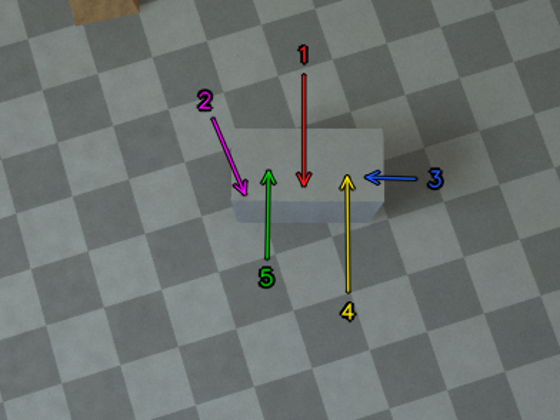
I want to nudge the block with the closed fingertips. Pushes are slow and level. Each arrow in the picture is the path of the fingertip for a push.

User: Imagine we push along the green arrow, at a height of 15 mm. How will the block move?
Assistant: It slides, and turns clockwise by about 30° (seen from above).
